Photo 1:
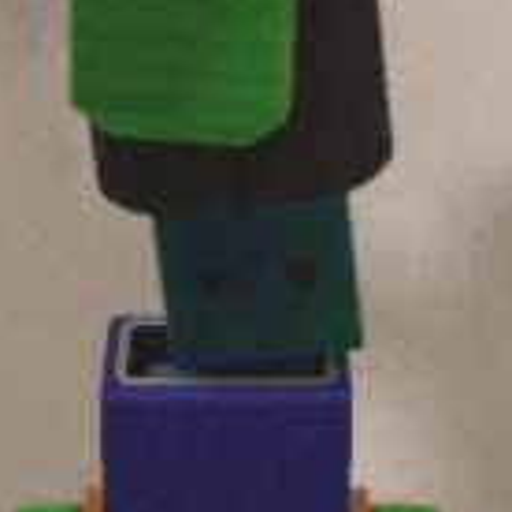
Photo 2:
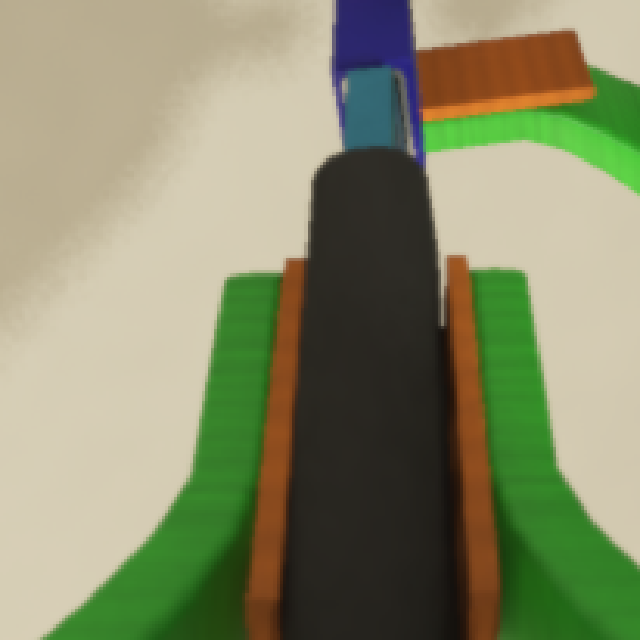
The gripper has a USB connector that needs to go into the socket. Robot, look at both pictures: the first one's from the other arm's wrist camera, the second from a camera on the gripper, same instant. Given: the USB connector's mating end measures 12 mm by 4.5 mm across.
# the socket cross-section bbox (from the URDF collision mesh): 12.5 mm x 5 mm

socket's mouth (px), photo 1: (226, 351)
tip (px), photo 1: (267, 339)
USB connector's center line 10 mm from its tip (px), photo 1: (249, 195)
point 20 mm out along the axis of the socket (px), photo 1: (226, 59)
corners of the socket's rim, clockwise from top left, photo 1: (130, 326), (321, 326), (327, 378), (125, 378)
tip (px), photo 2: (377, 114)
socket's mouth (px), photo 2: (379, 130)
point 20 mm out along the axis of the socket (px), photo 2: (383, 295)
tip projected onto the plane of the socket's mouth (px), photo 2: (377, 108)
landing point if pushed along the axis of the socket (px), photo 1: (267, 352)
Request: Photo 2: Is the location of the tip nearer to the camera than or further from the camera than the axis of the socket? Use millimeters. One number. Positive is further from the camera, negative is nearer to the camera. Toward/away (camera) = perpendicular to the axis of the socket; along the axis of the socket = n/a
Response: -2.6
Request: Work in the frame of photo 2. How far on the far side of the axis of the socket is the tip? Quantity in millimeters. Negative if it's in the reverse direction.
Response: -2.6
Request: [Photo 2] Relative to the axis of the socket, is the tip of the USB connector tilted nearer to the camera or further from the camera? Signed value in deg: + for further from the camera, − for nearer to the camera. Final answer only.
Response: -7
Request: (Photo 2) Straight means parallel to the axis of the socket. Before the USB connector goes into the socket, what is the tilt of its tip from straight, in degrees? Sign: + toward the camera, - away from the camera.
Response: +7°
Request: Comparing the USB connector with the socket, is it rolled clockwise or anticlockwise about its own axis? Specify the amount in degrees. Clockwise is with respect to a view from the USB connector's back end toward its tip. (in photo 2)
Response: anticlockwise, 1°
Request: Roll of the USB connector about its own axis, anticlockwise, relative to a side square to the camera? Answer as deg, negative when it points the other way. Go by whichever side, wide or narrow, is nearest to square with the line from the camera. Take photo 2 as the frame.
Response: 8
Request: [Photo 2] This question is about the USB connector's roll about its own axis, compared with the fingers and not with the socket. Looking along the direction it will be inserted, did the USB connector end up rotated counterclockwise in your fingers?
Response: Yes
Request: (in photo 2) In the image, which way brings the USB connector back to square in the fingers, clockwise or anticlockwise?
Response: clockwise
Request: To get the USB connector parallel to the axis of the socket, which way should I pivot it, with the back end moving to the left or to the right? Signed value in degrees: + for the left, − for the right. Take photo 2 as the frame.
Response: -1
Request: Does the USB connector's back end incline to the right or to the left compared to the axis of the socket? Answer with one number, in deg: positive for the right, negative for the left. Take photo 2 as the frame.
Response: -1
